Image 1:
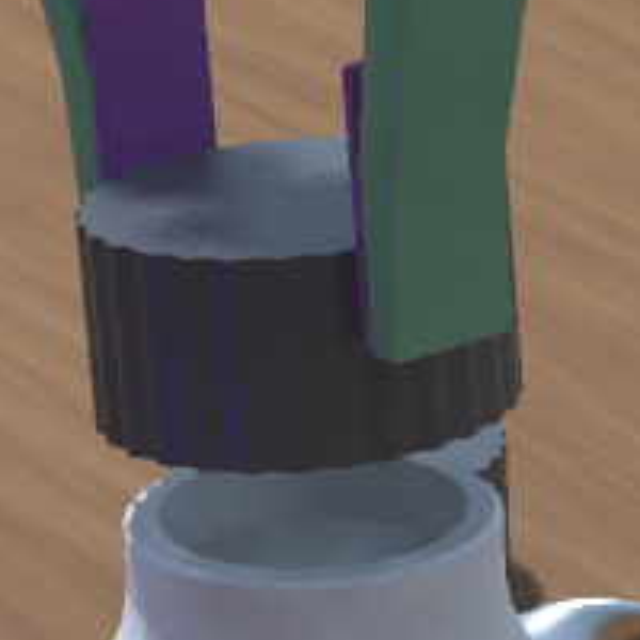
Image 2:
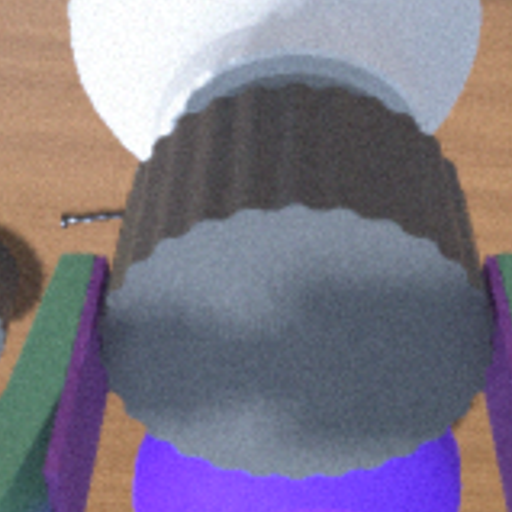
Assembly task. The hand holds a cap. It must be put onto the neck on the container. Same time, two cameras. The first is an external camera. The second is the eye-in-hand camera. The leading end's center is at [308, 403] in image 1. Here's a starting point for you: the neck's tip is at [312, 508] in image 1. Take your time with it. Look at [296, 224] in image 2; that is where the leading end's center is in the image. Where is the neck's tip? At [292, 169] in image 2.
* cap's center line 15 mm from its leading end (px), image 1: [298, 281]
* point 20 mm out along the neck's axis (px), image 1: [306, 350]
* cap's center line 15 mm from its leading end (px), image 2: [296, 297]
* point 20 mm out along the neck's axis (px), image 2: [301, 256]
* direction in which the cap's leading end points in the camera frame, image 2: [0.00, -0.55, 0.84]
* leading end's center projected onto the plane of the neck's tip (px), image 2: [290, 169]
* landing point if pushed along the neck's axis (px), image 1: [313, 507]

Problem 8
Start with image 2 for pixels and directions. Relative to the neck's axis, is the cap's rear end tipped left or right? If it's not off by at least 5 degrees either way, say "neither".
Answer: neither

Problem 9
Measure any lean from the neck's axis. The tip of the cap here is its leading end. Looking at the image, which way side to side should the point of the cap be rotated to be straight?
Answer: Left

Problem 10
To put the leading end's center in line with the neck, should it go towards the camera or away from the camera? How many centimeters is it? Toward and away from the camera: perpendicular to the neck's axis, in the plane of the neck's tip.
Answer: 0.0 cm

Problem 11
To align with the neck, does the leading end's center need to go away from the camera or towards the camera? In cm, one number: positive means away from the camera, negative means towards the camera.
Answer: 0.0
